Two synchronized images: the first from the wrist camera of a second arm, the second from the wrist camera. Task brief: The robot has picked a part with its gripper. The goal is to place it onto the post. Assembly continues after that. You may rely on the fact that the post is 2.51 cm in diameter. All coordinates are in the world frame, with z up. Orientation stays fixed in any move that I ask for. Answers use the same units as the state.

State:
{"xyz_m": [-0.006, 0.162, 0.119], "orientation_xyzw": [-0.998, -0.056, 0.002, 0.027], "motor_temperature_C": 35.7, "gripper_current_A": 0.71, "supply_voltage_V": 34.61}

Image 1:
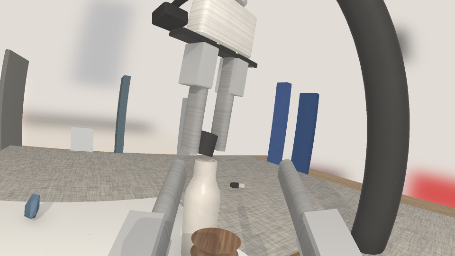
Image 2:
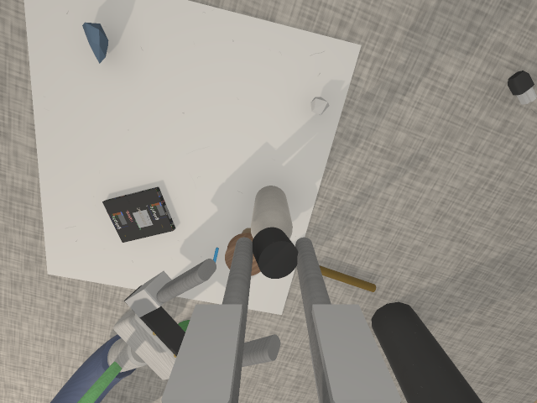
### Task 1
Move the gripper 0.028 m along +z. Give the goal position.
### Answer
[-0.006, 0.162, 0.147]
